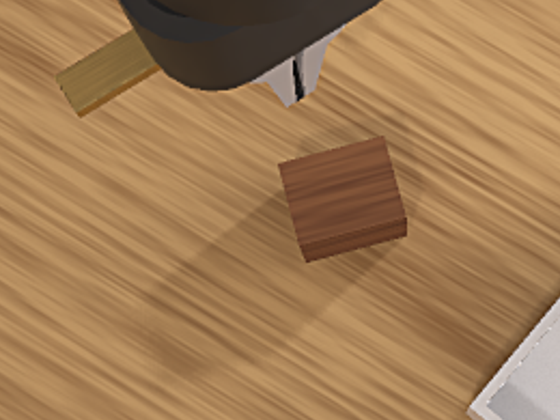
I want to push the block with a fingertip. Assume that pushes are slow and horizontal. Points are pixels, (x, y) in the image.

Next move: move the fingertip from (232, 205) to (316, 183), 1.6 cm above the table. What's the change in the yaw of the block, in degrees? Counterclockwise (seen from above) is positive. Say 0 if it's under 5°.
-21
